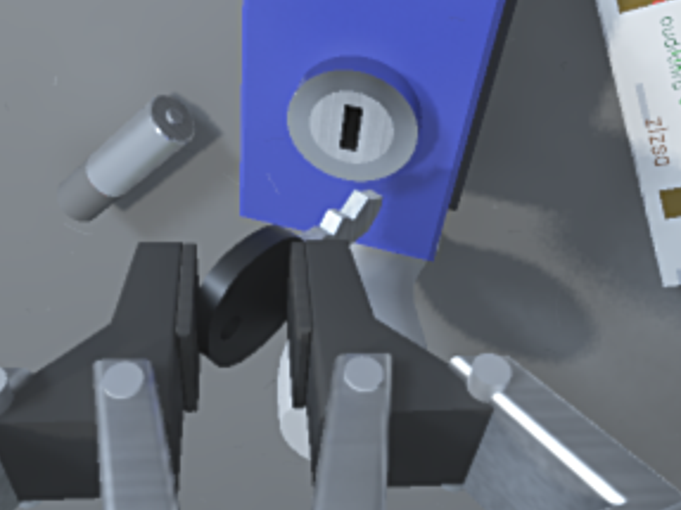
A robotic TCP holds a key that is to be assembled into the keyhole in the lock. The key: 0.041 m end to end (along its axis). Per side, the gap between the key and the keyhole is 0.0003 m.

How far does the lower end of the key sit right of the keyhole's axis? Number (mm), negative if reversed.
8

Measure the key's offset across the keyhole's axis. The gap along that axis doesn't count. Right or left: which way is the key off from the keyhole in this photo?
It's off to the right.

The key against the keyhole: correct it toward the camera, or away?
toward the camera

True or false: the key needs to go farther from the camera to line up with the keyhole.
False

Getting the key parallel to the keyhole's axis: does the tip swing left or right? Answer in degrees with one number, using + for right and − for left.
-25.9

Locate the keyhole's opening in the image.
(351, 128)

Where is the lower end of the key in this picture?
(375, 199)

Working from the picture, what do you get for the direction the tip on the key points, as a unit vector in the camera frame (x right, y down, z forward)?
[0.66, -0.48, 0.58]

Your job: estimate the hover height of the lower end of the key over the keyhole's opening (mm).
8 mm

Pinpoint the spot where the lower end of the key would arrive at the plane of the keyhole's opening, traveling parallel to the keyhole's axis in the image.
(384, 169)

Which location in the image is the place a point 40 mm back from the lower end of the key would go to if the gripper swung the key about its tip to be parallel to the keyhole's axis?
(319, 390)
